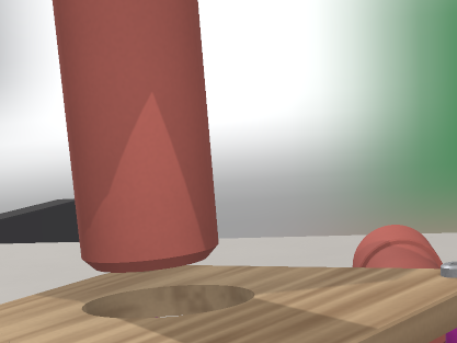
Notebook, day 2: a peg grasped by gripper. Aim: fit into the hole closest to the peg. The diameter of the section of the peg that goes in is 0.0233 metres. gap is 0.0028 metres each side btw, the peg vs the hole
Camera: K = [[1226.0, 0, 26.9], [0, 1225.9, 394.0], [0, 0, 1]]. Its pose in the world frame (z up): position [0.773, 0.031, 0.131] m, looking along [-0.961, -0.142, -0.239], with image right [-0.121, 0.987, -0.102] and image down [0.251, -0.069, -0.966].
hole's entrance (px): (167, 300)
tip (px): (150, 262)
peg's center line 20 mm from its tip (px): (138, 142)
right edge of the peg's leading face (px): (207, 255)
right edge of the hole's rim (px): (254, 293)
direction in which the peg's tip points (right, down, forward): [0.12, 0.96, 0.24]
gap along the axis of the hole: 6 mm
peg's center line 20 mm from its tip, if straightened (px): (141, 142)
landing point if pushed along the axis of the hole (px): (153, 298)

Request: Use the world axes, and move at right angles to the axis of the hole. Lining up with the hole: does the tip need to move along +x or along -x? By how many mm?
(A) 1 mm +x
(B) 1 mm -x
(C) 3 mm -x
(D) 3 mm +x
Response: D

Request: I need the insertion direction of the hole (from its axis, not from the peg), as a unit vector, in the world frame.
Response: [0.00, 0.00, -1.00]

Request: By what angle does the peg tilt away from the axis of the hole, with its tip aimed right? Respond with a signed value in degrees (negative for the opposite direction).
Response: 1

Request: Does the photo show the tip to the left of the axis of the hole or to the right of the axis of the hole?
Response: left

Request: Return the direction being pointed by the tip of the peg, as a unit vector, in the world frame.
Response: [0.00, 0.02, -1.00]

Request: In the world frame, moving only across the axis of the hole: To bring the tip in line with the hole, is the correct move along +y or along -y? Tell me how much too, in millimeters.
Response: +y, 2 mm

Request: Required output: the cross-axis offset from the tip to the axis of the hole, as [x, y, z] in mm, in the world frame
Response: [3.4, 2.4, 0.0]

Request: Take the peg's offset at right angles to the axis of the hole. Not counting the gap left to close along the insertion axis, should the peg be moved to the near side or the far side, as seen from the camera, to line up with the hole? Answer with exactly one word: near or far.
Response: near

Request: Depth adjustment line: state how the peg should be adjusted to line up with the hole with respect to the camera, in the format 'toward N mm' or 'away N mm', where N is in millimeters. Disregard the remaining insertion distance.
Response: toward 4 mm
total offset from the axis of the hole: 4 mm
